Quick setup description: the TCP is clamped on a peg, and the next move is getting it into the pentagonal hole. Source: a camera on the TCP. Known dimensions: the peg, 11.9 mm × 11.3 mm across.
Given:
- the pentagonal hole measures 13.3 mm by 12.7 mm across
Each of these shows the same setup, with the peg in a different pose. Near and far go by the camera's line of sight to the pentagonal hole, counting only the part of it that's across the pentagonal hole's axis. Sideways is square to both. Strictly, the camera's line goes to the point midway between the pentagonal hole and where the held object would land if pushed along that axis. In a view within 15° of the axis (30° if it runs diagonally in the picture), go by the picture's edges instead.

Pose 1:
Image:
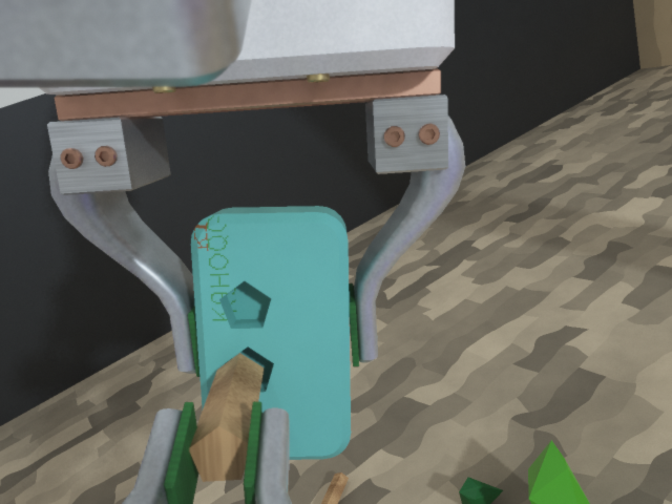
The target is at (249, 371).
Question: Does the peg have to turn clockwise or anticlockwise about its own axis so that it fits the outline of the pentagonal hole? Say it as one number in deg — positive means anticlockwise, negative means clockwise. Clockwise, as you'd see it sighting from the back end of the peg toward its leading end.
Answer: 0
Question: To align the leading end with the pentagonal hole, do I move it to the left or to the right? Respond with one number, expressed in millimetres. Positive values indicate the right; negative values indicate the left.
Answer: 1.6
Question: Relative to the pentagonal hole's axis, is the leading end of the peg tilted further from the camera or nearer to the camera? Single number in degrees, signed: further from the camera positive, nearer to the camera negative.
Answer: 2
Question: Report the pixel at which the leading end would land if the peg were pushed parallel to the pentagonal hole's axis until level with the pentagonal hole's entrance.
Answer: (242, 373)

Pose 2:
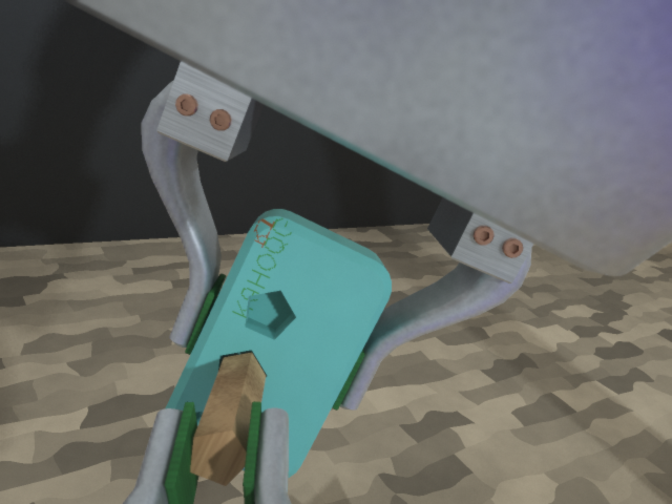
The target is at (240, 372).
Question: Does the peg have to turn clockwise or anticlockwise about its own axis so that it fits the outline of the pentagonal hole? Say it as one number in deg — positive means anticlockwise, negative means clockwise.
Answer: 0
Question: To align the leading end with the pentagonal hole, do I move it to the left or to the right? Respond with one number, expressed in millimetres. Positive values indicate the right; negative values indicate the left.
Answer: -0.4
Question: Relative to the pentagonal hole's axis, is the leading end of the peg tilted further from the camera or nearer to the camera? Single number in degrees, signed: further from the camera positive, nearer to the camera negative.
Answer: 0
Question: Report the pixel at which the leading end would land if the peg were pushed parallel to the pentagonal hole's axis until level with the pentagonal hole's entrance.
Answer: (241, 372)

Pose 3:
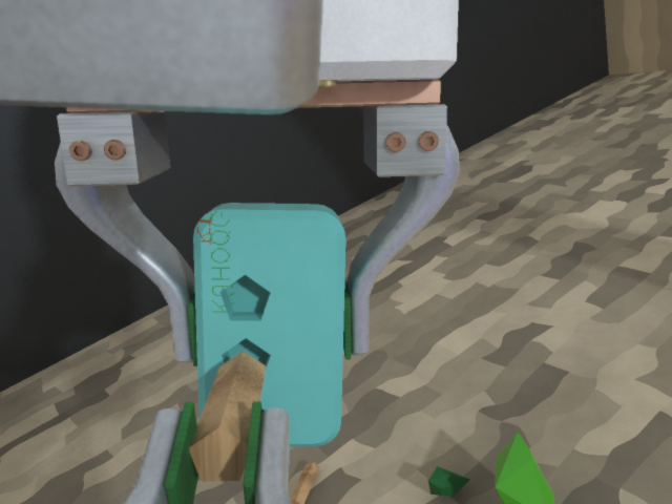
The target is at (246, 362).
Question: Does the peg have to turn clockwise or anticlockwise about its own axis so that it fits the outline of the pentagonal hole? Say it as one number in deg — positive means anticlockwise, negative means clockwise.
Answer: 0
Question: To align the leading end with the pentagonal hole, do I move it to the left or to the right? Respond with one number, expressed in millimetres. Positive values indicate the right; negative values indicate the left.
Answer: 0.0
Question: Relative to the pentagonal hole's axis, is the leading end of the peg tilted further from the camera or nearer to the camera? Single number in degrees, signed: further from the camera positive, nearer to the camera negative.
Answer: 0
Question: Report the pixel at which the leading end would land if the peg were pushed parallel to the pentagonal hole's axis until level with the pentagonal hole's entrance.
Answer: (246, 362)

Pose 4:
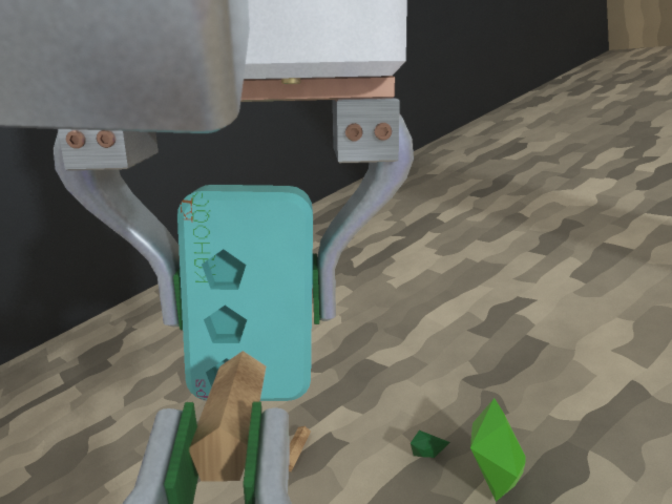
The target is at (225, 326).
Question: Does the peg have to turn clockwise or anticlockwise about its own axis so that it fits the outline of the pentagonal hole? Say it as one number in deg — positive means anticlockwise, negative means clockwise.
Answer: 0
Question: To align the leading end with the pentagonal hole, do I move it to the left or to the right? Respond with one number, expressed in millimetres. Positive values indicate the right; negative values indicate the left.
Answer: -8.7
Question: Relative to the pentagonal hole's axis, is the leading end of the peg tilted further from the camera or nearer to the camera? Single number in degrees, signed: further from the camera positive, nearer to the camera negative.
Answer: 3
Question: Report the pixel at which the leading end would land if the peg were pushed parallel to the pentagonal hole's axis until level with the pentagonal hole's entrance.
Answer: (254, 331)

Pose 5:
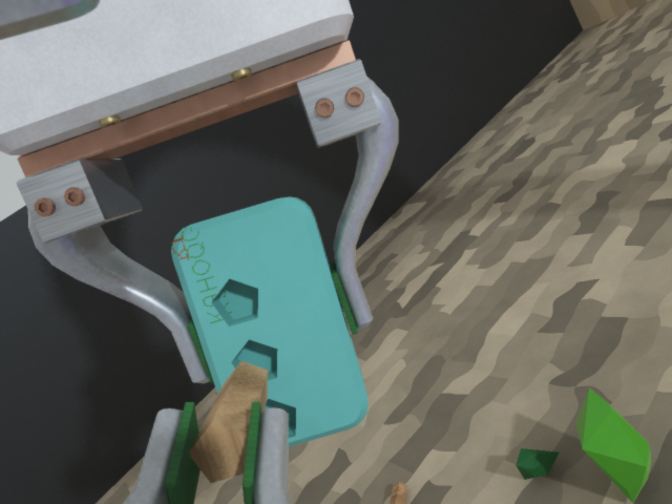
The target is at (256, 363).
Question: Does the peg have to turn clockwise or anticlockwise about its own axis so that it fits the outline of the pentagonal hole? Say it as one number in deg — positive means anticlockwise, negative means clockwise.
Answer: 0
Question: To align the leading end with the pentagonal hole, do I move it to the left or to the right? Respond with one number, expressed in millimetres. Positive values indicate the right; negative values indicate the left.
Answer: 0.1
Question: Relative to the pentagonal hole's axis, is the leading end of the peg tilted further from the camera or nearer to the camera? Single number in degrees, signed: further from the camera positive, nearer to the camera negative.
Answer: 0
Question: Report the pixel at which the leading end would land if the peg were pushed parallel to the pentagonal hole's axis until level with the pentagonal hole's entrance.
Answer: (252, 372)

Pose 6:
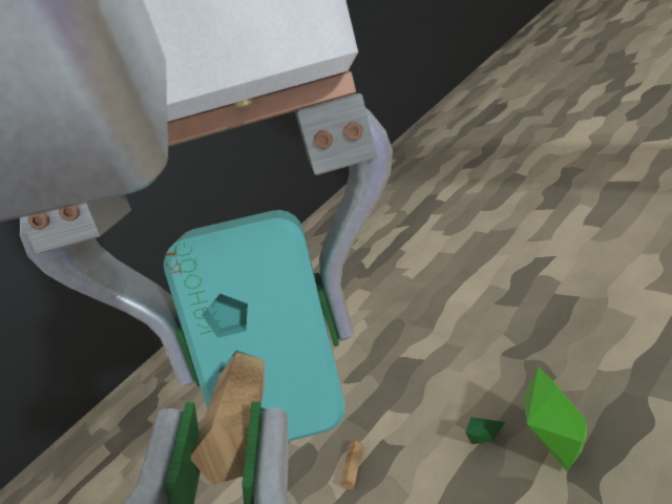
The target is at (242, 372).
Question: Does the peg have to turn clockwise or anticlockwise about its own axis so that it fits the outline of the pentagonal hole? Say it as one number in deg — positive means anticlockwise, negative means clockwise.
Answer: -4
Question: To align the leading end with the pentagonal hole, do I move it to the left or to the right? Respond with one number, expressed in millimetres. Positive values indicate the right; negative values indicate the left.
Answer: -0.6
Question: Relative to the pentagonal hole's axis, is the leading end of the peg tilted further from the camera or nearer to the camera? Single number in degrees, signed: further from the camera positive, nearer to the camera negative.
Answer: 1
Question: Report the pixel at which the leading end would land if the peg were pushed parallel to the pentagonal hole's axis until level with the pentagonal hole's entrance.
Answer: (249, 348)

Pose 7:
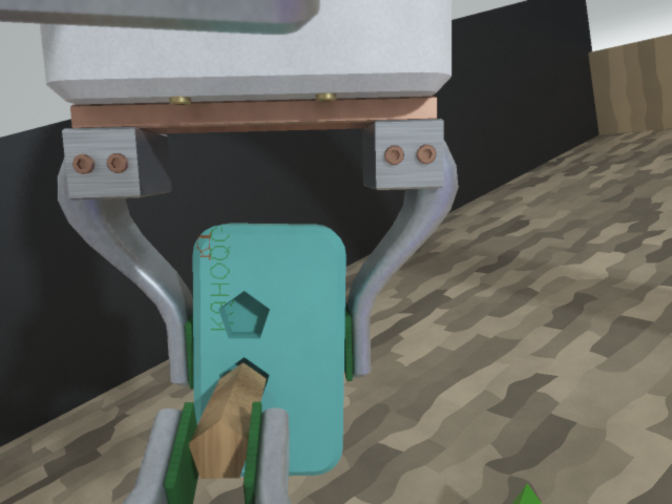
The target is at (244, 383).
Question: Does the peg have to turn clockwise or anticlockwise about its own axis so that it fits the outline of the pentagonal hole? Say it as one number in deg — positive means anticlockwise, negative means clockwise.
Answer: 0
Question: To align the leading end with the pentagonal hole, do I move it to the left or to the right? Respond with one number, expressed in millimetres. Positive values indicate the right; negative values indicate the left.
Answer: 0.0
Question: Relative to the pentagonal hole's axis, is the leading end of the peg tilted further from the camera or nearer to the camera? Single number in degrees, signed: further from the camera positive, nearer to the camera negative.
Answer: 0
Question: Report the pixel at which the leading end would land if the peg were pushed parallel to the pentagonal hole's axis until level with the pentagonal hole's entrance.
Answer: (244, 383)
